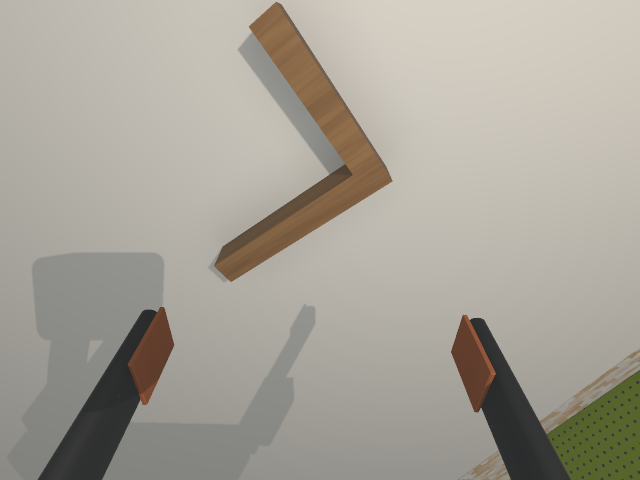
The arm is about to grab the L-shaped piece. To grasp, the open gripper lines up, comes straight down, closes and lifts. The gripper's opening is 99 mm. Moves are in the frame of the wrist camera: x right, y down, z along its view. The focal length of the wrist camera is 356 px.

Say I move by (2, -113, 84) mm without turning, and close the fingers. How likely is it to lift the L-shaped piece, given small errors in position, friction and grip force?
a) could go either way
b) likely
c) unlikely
a

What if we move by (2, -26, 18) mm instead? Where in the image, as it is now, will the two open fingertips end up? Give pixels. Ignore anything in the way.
(194, 250) and (443, 257)

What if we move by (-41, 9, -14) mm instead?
(14, 367) and (340, 374)

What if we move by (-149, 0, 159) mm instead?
(65, 277) and (191, 280)

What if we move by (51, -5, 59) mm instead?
(318, 287) and (512, 292)

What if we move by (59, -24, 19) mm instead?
(337, 253) and (583, 260)

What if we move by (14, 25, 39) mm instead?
(236, 360) and (453, 365)

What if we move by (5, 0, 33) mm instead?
(213, 308) and (439, 313)
